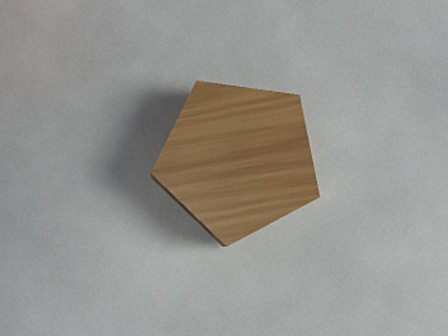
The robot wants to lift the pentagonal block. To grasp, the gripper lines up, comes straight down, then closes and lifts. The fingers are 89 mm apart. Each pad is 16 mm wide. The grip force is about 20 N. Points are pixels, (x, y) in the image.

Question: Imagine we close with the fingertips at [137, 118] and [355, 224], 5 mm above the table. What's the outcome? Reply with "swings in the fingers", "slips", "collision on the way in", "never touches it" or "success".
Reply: success
